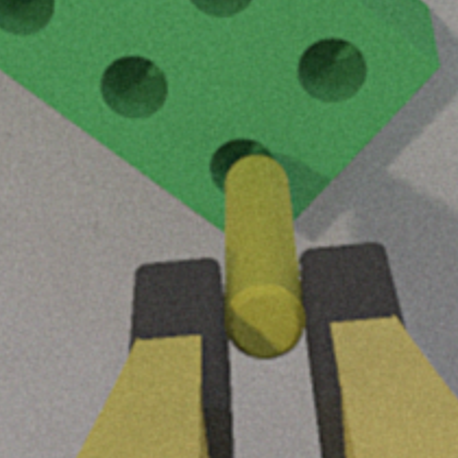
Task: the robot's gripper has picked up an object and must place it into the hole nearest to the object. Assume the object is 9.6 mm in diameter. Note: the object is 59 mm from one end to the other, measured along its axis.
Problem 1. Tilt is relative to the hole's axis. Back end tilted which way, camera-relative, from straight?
Toward the camera.
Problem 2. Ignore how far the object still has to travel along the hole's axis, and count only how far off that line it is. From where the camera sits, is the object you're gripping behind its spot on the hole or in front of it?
In front
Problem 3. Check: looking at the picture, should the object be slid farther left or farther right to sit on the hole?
Farther left
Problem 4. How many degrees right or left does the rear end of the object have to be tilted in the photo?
2° left.
